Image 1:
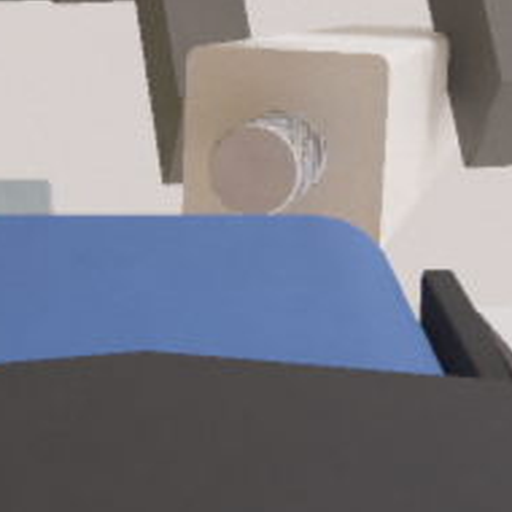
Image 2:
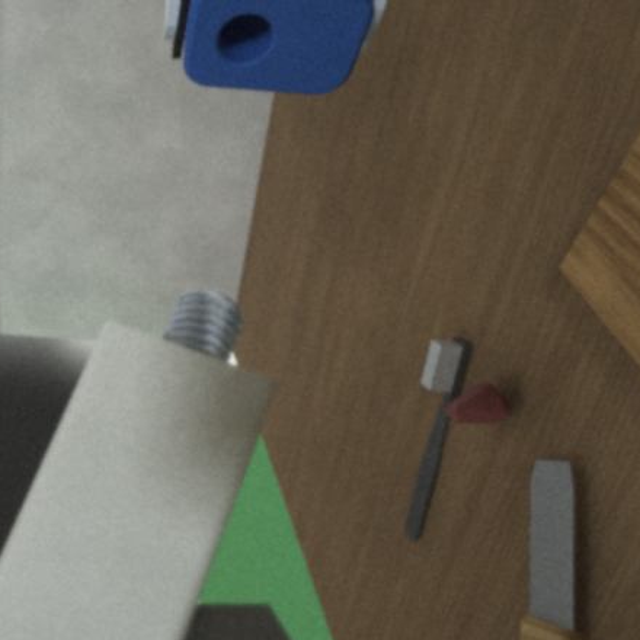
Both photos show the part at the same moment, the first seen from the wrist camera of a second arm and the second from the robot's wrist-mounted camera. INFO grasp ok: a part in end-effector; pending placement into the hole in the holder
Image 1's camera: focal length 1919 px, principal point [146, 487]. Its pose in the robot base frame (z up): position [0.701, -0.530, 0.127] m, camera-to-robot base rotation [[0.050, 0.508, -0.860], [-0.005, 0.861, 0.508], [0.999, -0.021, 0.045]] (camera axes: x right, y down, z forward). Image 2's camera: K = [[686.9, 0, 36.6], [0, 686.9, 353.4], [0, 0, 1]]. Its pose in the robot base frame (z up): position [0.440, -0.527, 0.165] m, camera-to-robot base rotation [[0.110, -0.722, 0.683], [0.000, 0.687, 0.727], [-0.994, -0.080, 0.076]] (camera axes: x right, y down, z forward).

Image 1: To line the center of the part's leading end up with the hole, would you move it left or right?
left
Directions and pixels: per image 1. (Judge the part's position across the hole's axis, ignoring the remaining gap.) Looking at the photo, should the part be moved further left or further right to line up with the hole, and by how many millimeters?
Further left, 5.3 mm
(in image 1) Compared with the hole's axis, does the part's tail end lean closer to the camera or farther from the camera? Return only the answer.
farther
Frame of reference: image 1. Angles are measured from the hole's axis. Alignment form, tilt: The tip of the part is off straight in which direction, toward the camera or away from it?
The tip is off straight by 7° toward the camera.
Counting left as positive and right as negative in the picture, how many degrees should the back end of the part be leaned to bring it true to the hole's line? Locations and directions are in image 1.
15°
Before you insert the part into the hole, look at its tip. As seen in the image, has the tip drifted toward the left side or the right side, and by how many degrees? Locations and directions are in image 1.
The left side, 15 degrees
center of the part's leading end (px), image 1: [253, 171]
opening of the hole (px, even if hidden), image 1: [227, 372]
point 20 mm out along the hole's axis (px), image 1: [217, 297]
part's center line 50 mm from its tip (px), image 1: [342, 121]
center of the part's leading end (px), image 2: [211, 309]
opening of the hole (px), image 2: [245, 40]
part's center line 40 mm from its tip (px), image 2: [107, 564]
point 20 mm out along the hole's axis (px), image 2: [245, 103]
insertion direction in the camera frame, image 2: [0.16, -0.83, 0.54]
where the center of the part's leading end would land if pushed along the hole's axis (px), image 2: [218, 37]
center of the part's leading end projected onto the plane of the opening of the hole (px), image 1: [305, 368]
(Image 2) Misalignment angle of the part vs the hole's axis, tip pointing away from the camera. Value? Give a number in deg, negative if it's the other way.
0
